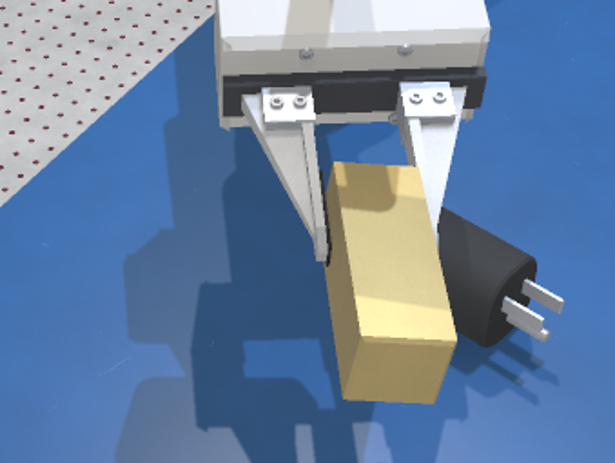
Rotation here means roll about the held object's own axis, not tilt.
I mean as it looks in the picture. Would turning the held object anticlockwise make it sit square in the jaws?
Yes
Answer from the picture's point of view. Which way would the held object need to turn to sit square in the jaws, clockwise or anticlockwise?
Anticlockwise
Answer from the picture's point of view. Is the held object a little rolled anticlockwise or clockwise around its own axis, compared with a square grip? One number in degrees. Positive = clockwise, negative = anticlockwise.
7
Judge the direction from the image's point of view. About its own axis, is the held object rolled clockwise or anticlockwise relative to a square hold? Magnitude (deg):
Clockwise, 7 degrees
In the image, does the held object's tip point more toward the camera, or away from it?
Toward
